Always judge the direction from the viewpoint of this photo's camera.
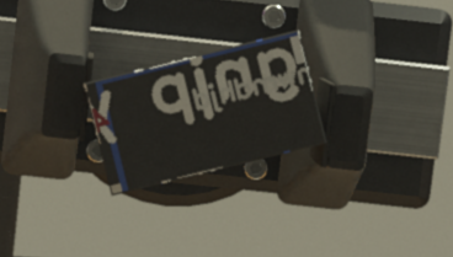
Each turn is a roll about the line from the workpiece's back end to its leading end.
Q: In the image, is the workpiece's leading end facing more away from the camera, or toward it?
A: Toward
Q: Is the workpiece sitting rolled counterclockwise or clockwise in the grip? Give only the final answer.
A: Counterclockwise
